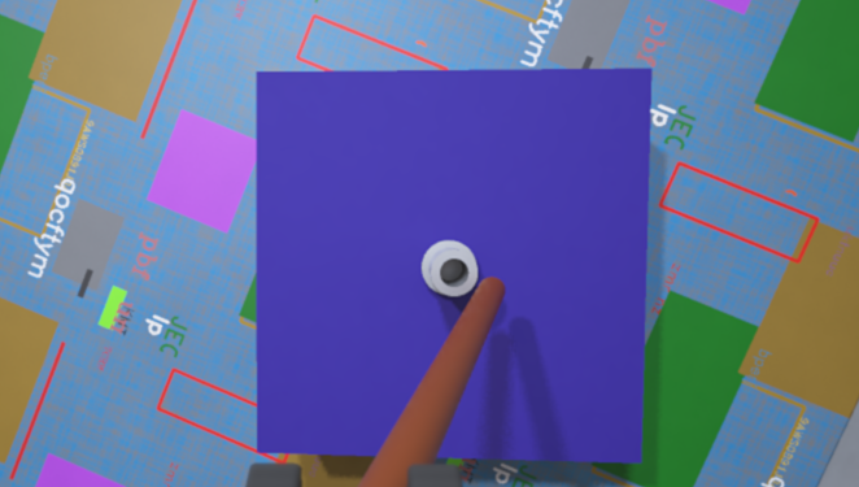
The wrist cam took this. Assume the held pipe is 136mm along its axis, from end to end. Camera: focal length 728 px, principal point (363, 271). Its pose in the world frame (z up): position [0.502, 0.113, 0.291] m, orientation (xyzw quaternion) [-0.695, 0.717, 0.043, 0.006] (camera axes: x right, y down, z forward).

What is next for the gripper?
Tilt the held pipe's tail end 12.2 deg right and 8.1 deg toward the top of the picture, pivoting on its tip. Shift the held pipe 9.6 mm left and 4.3 mm toward the top of the picture. Then slide it straight in.

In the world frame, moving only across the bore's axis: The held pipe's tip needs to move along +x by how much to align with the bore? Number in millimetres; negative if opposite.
4.6

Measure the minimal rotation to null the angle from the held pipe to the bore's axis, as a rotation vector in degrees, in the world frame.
[12, 8, 0]

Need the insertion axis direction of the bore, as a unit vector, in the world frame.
[0.00, 0.00, -1.00]

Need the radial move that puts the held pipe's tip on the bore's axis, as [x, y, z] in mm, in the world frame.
[4.6, 9.4, 0.0]

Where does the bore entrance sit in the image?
(454, 272)

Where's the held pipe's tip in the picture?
(491, 290)

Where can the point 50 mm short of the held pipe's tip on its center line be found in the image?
(463, 345)

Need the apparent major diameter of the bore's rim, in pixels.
29 px

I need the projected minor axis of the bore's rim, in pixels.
29 px

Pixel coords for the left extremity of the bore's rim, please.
(439, 272)

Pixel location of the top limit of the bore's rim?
(454, 258)

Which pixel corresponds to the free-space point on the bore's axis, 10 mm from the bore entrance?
(456, 275)

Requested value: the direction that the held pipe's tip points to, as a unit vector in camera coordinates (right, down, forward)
[0.28, -0.19, 0.94]

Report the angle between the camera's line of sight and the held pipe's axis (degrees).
14.0 deg

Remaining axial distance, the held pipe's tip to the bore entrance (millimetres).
Unclear from nearly end-on: probably 0 to 13 mm. A look from the side would help.

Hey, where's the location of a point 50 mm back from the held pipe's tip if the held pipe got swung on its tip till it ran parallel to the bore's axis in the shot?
(520, 310)

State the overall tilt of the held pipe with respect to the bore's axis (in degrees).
14.7 deg
